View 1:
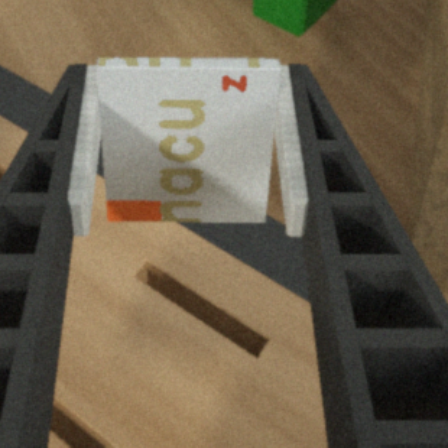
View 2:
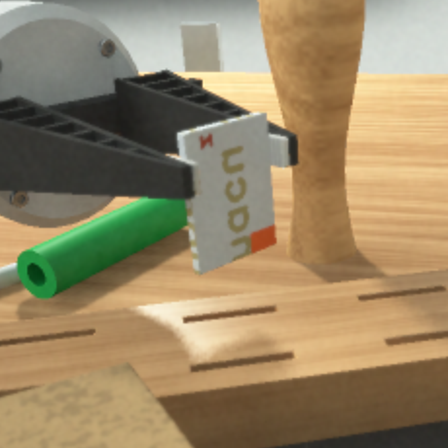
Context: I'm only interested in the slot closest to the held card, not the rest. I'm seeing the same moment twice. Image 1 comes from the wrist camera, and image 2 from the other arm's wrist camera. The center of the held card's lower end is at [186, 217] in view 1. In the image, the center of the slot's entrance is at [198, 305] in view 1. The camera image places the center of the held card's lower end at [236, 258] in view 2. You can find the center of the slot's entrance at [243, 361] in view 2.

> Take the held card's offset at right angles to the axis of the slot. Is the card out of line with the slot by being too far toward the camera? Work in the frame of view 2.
No
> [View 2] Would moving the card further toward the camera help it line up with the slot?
Yes
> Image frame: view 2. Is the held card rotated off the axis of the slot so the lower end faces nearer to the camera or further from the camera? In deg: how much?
0°
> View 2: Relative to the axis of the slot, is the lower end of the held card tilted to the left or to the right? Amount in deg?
1° right
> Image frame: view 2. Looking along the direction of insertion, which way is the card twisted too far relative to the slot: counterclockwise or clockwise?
counterclockwise
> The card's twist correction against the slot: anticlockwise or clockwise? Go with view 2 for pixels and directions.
The twist correction is clockwise.
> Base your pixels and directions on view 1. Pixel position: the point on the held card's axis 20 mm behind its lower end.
[187, 126]
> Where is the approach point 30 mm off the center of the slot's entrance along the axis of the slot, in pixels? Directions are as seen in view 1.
[200, 192]
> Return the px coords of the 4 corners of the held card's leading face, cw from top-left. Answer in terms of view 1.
[108, 210], [263, 211], [264, 223], [107, 222]
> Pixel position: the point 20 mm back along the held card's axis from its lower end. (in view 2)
[228, 175]
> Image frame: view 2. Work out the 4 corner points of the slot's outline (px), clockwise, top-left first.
[190, 364], [292, 350], [295, 357], [191, 372]
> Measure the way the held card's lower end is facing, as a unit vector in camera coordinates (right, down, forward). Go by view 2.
[0.05, 0.90, 0.44]
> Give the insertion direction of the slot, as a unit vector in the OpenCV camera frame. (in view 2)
[0.04, 0.90, 0.44]
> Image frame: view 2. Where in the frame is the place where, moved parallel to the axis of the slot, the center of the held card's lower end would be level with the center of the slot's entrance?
[245, 355]
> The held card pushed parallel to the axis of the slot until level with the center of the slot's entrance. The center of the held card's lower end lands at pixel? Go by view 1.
[185, 314]
